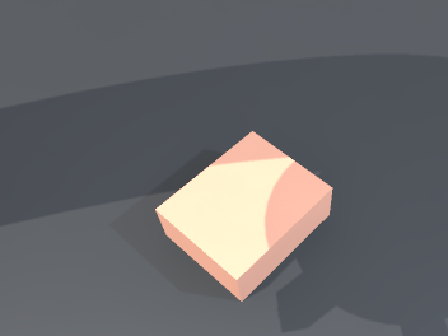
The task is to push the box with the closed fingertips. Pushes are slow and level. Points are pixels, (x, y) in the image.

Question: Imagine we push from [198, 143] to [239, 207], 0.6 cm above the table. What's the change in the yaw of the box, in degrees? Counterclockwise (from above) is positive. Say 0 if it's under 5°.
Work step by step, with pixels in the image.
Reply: In the image, it goes mostly down.
The center of mass is at [247, 212]. Projected to the push's height, it's at [248, 218].
The push's line passes through the center of mass.
Pushing down, through the center of mass, slides it with almost no turn.
Answer: 0
